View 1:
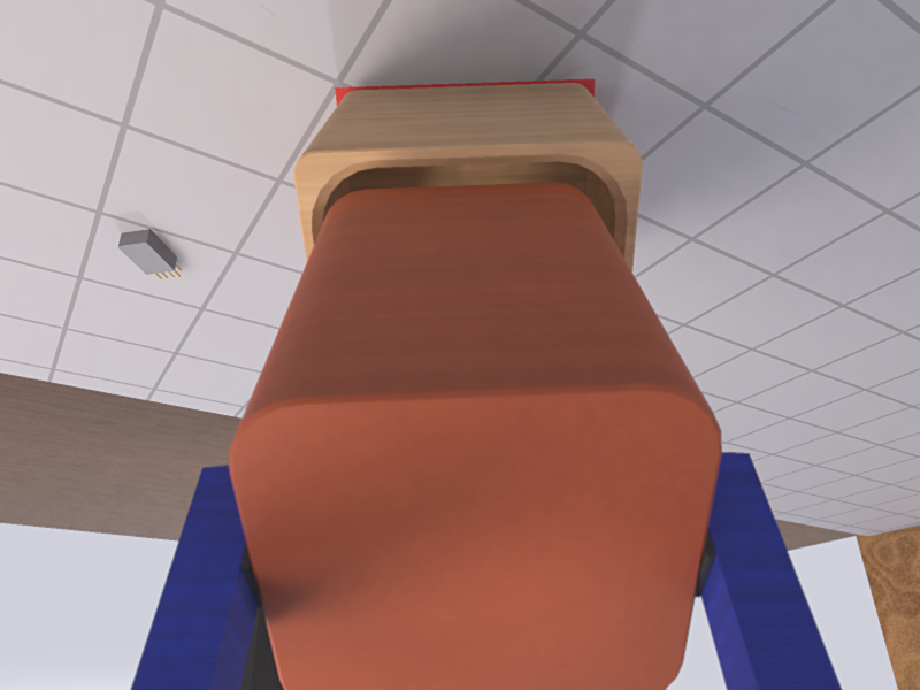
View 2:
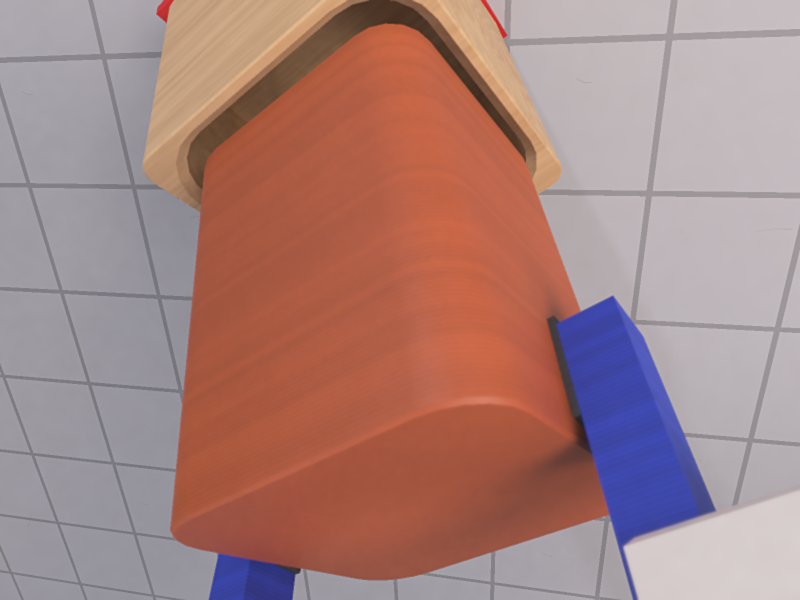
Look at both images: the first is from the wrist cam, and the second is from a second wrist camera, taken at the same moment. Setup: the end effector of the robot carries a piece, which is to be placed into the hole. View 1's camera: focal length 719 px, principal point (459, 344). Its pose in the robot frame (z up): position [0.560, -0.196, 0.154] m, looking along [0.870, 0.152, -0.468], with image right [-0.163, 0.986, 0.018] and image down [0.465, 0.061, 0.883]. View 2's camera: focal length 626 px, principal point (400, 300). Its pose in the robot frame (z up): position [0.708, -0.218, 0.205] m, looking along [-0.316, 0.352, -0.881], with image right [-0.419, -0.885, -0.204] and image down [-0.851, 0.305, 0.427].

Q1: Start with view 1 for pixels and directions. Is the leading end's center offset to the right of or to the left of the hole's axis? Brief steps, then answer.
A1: Leading end at (463, 311), hole at (471, 305)
Gap along the axis ≈ 2.6 mm
Pushed straight in, it lands at (463, 306)
Its miss has a component of 8.2 px to the left
Scale that way ≈ 4.61 px/mm
Offset = 8.2 / 4.61 = 1.8 mm
Final answer: left
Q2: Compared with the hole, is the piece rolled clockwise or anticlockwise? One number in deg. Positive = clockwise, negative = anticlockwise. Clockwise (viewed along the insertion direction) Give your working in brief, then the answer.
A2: Across its leading end, its midline runs from (336, 316) to (589, 306)
Matched to the hole, that would run from (336, 316) to (589, 306)
So it's rolled about 0°
Final answer: 0
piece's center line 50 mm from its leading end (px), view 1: (472, 458)
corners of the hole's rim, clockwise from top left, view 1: (313, 172), (622, 162), (602, 416), (347, 423)
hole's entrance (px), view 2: (365, 173)
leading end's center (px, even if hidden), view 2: (372, 176)
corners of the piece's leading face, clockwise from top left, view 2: (188, 172), (396, 3), (538, 180), (357, 287)
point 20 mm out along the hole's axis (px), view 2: (376, 238)
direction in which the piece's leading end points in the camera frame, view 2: [-0.12, -0.79, 0.60]
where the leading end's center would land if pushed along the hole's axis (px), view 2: (371, 168)
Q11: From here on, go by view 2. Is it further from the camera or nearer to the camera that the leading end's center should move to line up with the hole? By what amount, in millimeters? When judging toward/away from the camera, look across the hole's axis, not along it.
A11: further, 1.0 mm
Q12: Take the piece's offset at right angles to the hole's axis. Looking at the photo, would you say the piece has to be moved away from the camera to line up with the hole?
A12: Yes
